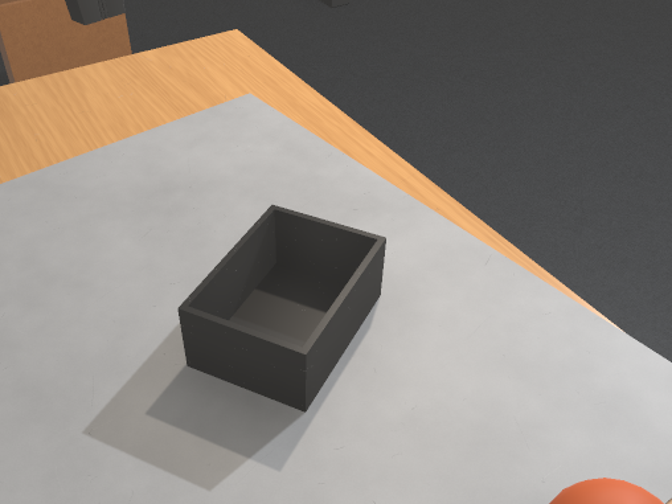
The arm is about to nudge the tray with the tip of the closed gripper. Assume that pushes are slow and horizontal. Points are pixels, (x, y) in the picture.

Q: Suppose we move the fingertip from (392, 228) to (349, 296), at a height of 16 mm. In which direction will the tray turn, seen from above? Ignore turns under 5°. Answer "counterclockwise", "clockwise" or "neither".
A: clockwise
